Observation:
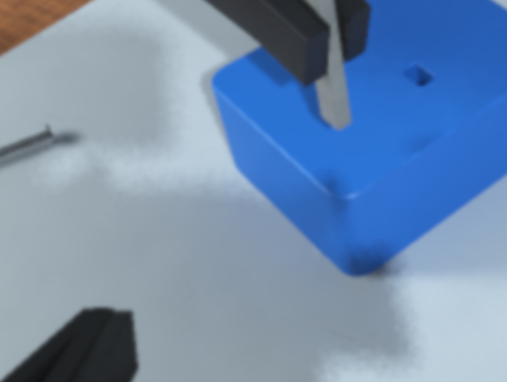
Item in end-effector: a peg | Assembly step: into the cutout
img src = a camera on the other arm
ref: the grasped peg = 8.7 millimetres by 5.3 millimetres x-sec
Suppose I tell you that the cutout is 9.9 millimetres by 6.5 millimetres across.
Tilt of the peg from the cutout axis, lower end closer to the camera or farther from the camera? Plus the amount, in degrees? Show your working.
If it were straight, the peg would be seen about 45° from end-on
It's seen about 45° from end-on
Its top leans 45 - 45 = 0°
Final answer: 0°
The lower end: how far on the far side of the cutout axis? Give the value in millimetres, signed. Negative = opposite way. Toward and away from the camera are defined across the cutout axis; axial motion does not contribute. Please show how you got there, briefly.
Lower end at (336, 118), cutout at (418, 74)
Gap along the axis ≈ 14.0 mm
Pushed straight in, it lands at (341, 150)
Its miss has a component of 67.6 px closer to the camera
Scale that way ≈ 2.23 px/mm
Offset = 67.6 / 2.23 = 30.3 mm
Final answer: -30.3
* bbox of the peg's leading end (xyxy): [320, 106, 352, 131]
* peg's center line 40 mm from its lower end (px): (319, 12)
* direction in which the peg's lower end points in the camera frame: [0.04, 0.68, 0.73]
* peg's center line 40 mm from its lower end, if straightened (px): (319, 12)
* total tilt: 0°
